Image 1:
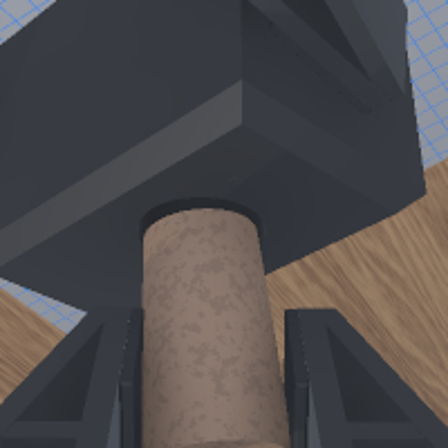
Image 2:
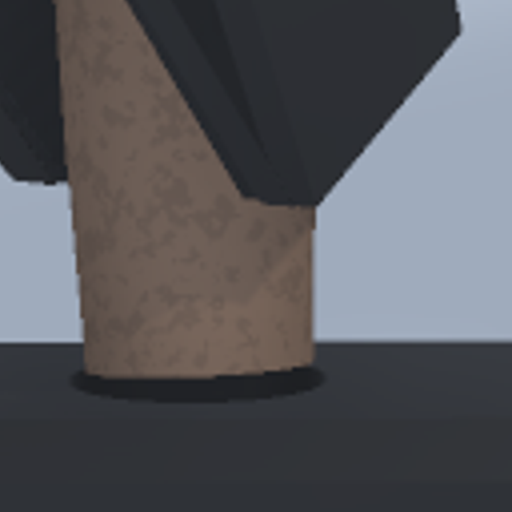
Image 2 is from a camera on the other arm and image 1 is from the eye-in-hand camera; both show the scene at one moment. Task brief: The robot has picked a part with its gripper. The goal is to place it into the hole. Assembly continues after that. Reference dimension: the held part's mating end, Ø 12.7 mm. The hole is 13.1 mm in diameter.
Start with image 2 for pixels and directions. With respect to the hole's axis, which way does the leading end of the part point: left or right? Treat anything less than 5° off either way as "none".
none

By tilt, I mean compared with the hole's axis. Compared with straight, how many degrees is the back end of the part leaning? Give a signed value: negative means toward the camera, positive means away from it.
+4.6°

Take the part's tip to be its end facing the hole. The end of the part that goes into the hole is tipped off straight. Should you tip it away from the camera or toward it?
away

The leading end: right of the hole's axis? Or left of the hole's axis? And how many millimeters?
0 mm
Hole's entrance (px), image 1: (201, 231)
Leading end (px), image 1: (200, 237)
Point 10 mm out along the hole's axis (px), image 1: (200, 322)
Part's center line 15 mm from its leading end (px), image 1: (211, 380)
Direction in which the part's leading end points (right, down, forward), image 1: [-0.08, -0.81, 0.58]
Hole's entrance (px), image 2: (198, 377)
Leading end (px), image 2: (199, 365)
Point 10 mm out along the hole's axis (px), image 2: (197, 179)
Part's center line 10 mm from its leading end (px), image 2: (191, 166)
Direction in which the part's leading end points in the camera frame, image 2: [0.04, 1.00, -0.02]
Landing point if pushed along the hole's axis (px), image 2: (199, 378)
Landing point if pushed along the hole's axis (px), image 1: (200, 231)
